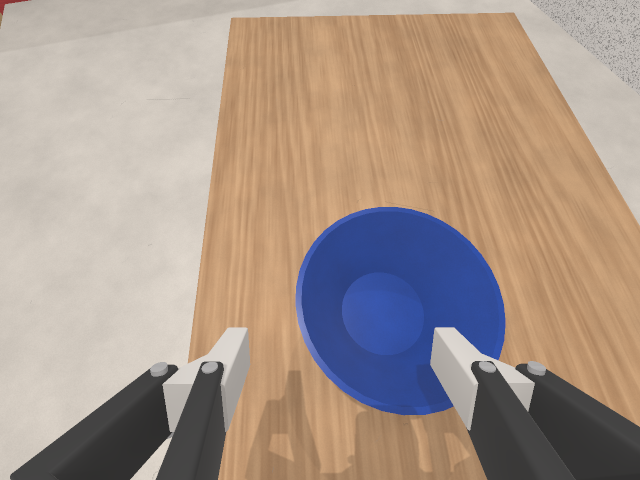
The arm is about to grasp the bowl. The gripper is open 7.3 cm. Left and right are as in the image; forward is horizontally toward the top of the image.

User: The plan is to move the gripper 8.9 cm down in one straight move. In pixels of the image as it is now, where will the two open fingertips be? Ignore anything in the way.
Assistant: [276, 359] and [384, 359]

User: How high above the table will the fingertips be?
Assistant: 0.3 cm

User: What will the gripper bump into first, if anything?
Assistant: The bowl
